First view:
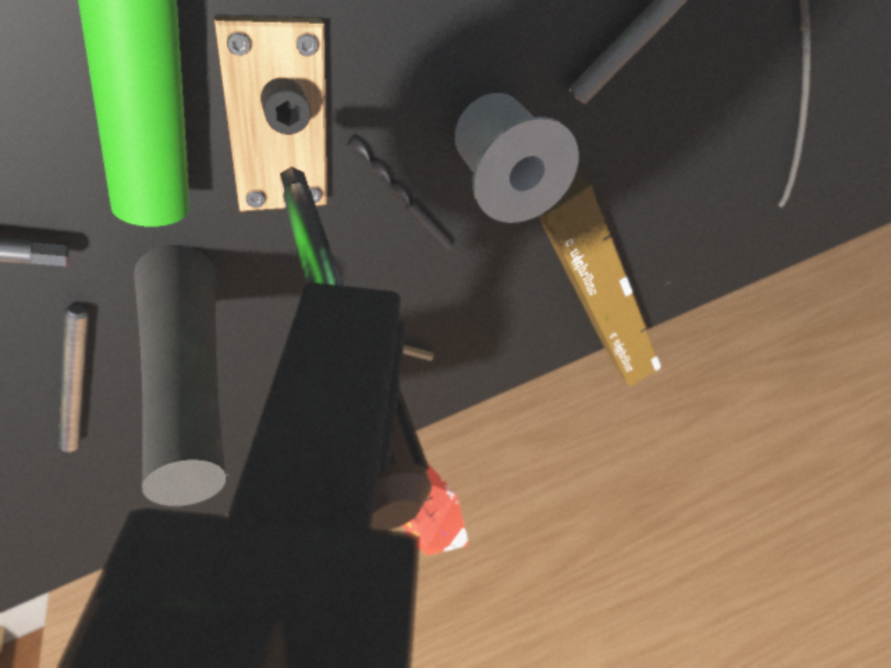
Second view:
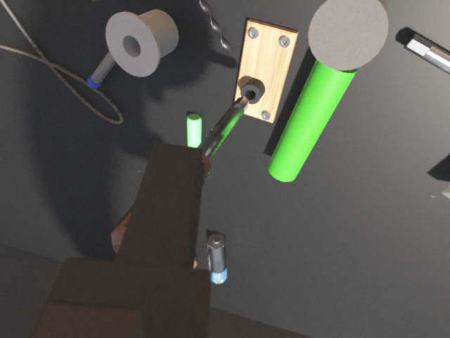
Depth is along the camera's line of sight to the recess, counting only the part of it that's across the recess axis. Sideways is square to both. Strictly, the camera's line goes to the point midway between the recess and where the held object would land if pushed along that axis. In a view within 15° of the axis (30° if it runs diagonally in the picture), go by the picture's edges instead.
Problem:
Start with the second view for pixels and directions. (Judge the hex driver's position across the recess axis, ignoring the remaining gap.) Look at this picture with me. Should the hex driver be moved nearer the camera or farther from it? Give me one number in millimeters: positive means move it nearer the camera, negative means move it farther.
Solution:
-8.5 mm

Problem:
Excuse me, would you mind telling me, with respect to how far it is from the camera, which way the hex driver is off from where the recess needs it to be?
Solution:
Too near the camera
